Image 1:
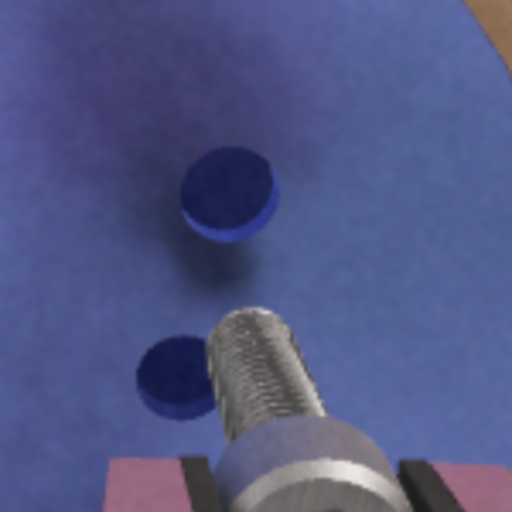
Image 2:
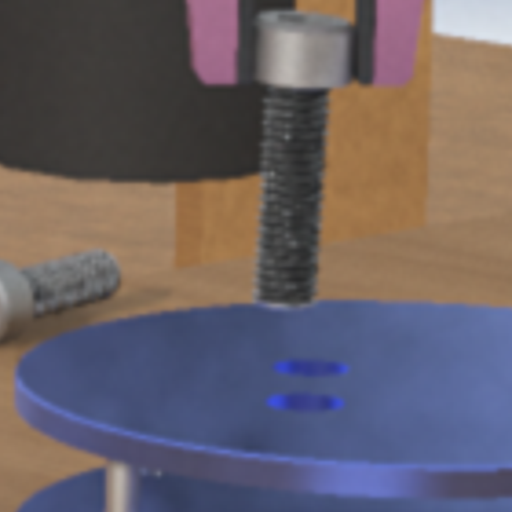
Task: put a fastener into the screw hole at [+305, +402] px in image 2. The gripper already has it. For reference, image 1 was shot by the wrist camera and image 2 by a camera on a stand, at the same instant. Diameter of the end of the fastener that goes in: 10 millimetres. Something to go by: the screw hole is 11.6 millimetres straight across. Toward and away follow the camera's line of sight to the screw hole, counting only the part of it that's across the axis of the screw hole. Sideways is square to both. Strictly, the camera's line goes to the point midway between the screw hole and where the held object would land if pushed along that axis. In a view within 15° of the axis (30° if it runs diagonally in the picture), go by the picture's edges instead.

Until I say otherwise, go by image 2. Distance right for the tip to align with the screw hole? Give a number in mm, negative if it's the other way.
+3.5
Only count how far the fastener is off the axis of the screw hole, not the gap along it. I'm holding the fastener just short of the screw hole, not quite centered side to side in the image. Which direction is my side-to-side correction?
Rightward.
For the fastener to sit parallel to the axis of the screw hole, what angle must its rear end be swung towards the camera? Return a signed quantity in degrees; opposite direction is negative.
-1
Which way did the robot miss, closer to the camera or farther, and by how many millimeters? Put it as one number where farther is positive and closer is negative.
+13.8 mm
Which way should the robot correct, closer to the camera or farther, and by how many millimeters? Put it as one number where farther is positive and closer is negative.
-13.8 mm
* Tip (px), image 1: (250, 347)
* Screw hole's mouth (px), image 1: (229, 194)
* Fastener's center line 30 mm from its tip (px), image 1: (293, 478)
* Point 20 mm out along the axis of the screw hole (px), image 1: (258, 249)
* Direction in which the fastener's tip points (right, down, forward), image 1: [0.05, -0.28, 0.96]
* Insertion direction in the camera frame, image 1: [0.02, -0.31, 0.95]
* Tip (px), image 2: (284, 302)
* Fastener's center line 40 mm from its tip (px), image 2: (302, 36)
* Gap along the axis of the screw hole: 11.9 mm
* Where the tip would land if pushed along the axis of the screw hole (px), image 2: (282, 381)
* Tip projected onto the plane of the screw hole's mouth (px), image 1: (234, 308)
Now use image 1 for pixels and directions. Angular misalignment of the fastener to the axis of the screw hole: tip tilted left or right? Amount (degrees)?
Right, 1°
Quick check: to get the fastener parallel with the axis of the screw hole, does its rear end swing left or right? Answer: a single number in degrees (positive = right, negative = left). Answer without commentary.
+1
